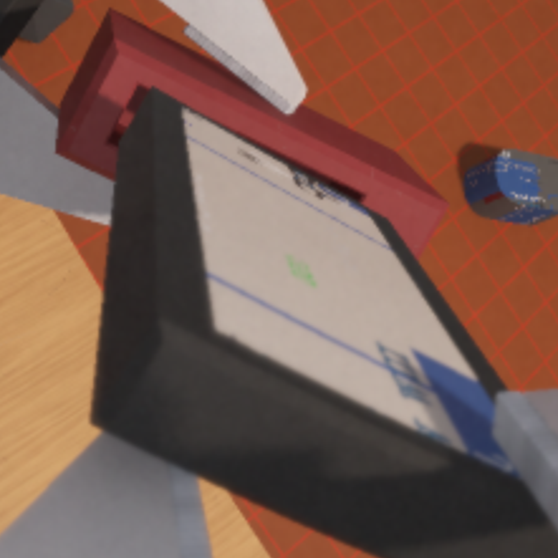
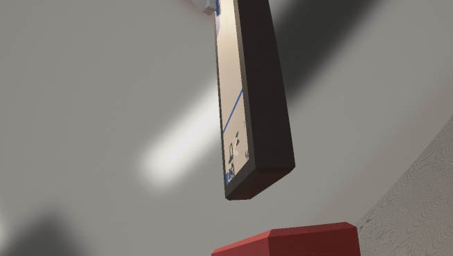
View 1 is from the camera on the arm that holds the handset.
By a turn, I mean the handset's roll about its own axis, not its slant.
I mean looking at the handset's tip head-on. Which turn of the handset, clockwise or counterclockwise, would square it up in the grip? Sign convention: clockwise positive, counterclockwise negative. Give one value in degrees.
30

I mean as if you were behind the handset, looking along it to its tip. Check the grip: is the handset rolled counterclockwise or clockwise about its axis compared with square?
clockwise

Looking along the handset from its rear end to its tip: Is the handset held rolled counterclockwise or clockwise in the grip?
clockwise
